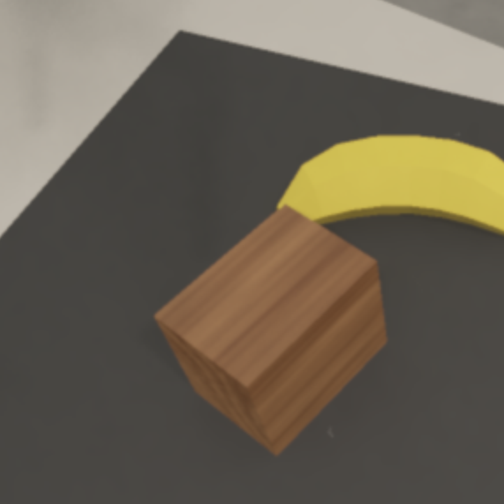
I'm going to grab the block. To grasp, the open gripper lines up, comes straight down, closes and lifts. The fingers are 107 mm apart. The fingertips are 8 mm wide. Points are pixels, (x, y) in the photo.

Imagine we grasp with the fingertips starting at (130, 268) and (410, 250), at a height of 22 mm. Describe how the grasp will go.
It slips out as the fingers close.
